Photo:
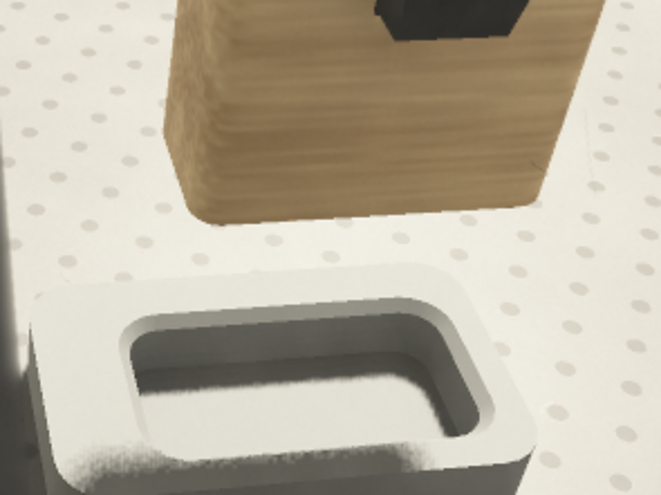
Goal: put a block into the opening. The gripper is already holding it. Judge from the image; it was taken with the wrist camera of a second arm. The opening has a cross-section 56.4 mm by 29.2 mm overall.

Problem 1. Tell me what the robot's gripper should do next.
Move the block 0.2 cm toward the camera. Then slide it straight in.
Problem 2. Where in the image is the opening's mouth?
(303, 373)
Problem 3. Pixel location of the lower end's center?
(346, 165)
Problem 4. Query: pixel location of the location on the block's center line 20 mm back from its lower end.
(371, 53)
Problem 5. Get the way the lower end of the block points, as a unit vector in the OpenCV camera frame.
[-0.05, 0.77, 0.64]
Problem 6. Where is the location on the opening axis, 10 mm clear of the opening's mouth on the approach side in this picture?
(313, 331)
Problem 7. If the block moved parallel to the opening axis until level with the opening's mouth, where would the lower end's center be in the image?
(301, 366)
